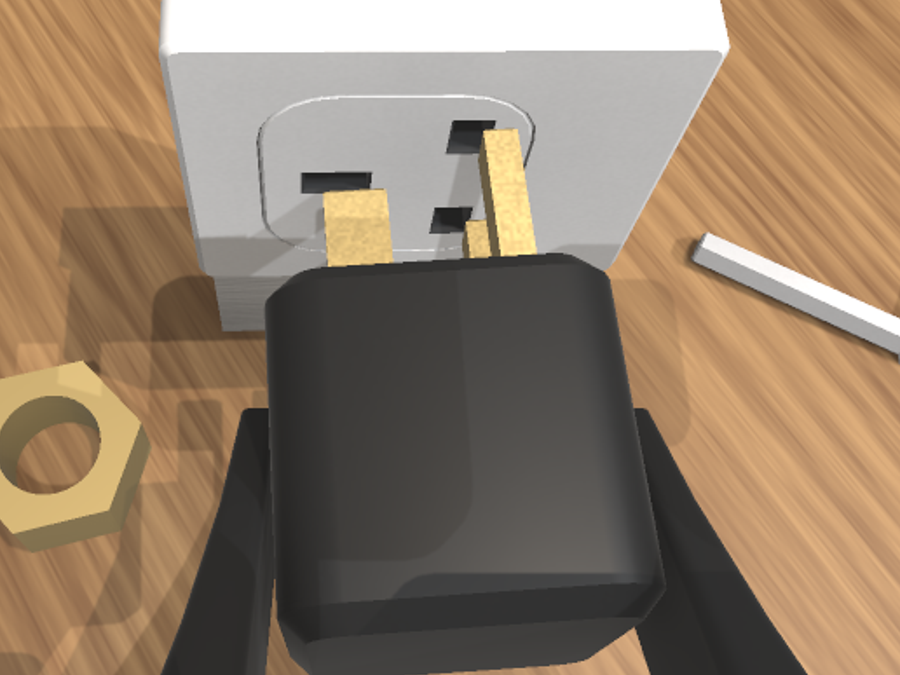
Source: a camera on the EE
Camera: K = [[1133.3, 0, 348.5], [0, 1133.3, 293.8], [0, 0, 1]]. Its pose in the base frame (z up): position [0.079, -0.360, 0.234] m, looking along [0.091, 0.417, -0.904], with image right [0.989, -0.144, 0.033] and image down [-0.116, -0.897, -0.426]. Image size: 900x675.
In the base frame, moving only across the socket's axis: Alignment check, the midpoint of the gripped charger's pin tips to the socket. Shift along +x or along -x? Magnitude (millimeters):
-x, 1.9 mm
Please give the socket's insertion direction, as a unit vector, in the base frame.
[0.11, 0.99, 0.00]
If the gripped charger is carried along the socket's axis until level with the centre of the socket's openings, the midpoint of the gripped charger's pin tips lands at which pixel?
[410, 149]
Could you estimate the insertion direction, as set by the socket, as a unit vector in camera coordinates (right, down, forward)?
[-0.03, -0.90, 0.42]
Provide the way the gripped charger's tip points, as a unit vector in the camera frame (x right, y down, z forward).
[-0.07, -0.90, 0.42]
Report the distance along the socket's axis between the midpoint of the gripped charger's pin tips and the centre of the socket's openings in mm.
6.5 mm
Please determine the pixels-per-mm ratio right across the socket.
7.3
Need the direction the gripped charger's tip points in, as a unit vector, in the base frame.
[0.08, 1.00, 0.00]
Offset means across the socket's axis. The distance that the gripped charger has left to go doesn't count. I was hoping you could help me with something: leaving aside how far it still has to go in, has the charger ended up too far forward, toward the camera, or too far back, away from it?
forward
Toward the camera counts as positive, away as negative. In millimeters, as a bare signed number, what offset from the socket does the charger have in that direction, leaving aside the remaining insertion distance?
8.0
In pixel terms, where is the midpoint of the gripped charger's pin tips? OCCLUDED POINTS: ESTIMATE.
[412, 192]
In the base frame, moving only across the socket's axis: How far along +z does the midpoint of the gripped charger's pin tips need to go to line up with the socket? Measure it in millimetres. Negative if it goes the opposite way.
-8.3
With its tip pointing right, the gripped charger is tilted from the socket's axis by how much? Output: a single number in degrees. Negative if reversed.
-2.1
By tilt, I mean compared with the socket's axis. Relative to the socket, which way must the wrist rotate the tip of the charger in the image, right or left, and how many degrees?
Right, 2.1 degrees
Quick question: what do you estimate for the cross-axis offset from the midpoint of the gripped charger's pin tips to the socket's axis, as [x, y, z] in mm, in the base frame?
[-1.9, 0.2, -8.3]
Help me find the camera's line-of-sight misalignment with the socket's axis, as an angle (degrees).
59.3°
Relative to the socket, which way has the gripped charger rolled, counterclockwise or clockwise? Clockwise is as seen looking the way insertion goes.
Counterclockwise
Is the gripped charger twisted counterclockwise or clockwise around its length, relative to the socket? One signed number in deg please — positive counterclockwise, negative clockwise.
1.9
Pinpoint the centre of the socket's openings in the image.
[390, 182]
